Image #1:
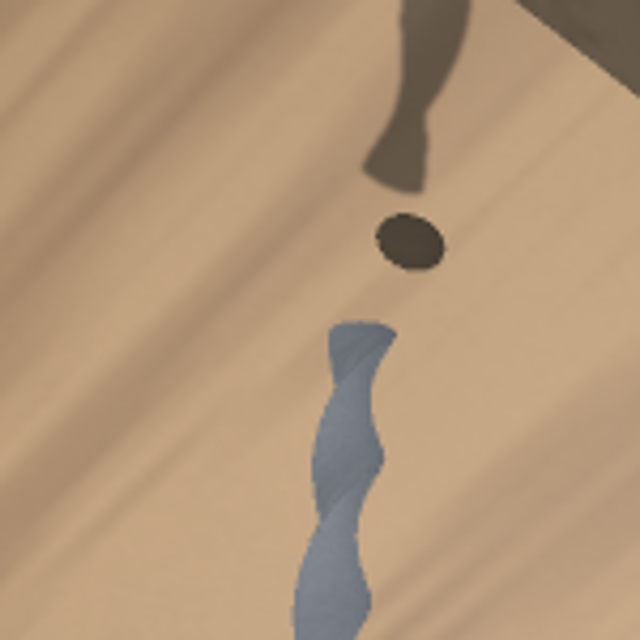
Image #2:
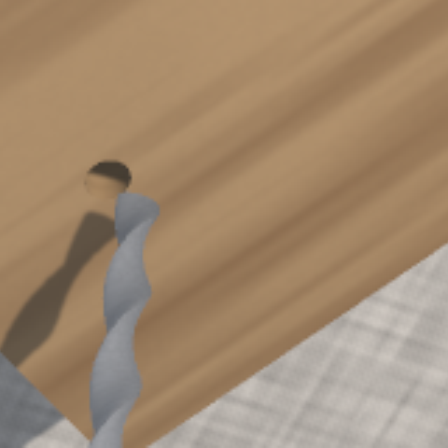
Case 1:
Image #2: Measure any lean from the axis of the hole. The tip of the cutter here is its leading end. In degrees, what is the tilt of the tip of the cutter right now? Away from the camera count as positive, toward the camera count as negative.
+2.3°
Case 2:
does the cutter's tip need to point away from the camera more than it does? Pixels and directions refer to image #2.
no
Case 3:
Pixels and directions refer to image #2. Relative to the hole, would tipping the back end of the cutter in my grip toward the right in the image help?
Yes
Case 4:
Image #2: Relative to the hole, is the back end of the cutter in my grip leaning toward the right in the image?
No
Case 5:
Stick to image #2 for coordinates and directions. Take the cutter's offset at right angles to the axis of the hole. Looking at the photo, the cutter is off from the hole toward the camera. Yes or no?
Yes
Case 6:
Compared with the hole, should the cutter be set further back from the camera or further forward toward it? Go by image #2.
Further back
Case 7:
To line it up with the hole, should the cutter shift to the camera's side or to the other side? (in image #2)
the other side
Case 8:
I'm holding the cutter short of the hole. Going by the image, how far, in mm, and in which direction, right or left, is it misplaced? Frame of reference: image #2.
1.9 mm, right
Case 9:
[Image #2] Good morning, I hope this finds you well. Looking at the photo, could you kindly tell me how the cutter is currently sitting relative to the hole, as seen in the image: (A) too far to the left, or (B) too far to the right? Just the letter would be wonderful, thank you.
B
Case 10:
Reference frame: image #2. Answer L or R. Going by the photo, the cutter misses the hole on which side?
R
